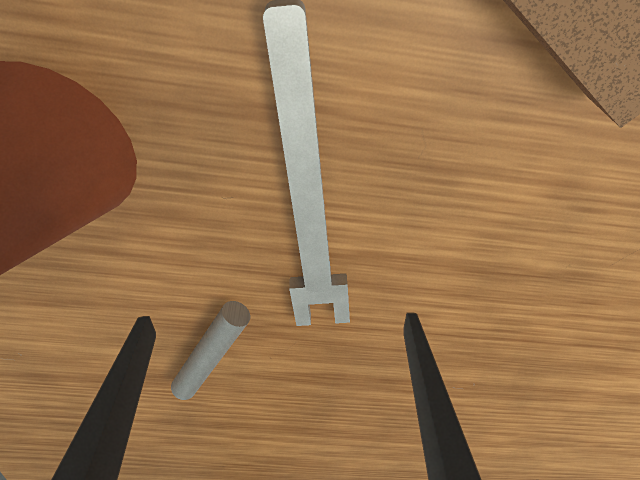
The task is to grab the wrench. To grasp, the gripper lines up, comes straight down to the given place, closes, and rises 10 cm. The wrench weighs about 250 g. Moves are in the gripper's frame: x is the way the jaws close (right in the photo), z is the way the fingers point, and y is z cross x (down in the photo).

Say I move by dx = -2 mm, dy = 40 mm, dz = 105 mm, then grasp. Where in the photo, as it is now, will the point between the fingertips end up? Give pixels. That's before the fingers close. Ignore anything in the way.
(289, 208)

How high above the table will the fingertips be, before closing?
4 mm

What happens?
It's held firmly, and lifts cleanly.

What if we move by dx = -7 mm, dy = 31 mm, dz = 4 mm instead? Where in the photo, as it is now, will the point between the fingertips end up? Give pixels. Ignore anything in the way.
(265, 369)

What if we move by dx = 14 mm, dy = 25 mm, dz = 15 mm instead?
(324, 331)

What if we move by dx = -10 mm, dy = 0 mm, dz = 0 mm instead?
(244, 323)

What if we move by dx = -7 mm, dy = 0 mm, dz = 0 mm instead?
(255, 322)

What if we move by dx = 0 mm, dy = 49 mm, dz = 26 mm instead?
(289, 345)

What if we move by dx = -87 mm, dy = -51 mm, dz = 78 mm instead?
(23, 46)
